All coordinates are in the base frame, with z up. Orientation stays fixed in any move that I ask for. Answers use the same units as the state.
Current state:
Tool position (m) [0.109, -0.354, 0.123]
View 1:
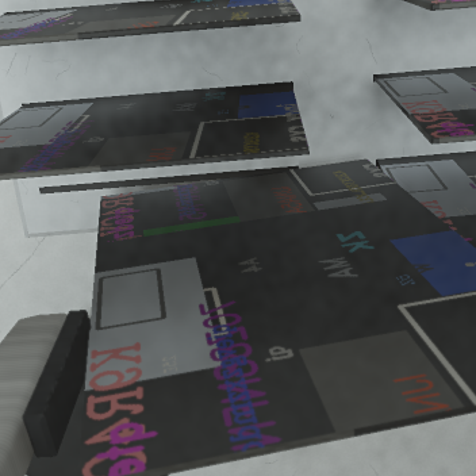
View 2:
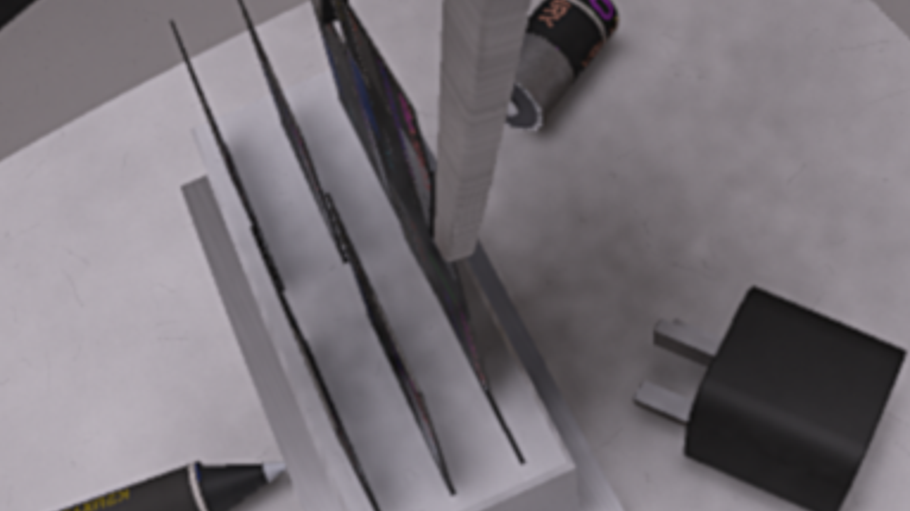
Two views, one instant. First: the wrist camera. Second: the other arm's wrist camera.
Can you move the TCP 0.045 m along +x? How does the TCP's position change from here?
[0.045, 0.000, 0.000]
